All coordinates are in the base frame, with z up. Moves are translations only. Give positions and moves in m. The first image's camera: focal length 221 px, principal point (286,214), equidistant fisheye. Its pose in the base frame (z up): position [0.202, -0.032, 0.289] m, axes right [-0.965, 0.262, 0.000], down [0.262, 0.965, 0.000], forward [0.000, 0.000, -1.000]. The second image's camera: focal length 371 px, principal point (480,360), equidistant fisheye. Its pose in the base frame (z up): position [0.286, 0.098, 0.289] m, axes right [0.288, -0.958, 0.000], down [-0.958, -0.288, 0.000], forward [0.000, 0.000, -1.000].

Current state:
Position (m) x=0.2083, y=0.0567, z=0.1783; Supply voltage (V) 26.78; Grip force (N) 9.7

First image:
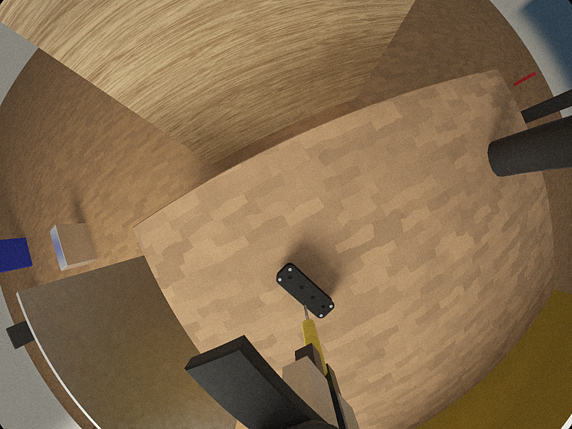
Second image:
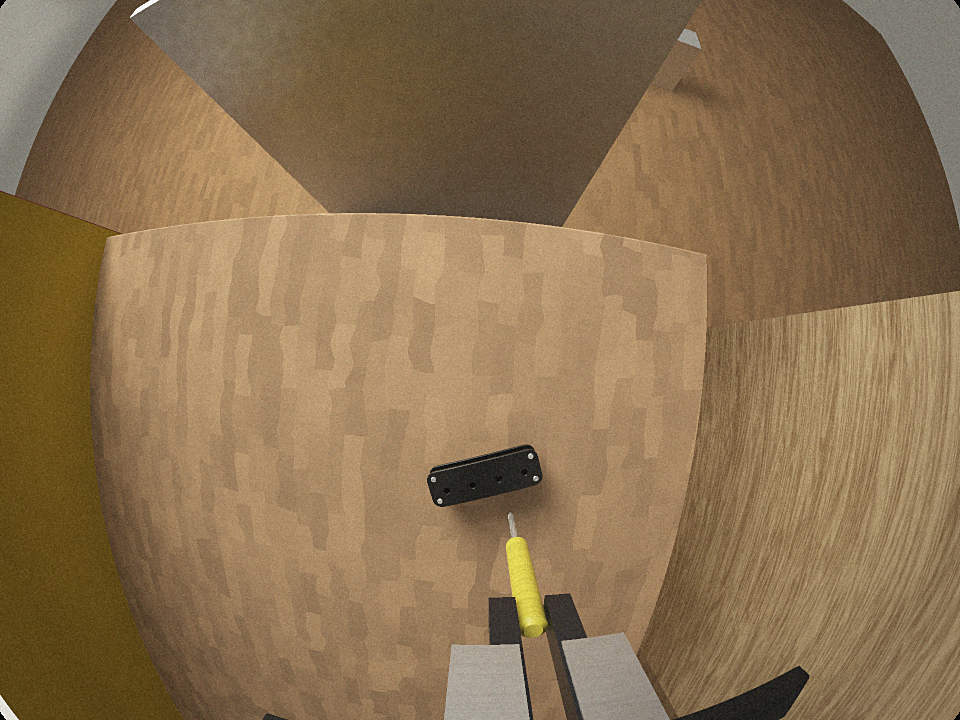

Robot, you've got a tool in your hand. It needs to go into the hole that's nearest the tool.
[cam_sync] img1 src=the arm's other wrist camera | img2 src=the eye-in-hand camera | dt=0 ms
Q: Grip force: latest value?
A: 9.7 N
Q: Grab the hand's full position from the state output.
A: x=0.2083, y=0.0567, z=0.1783
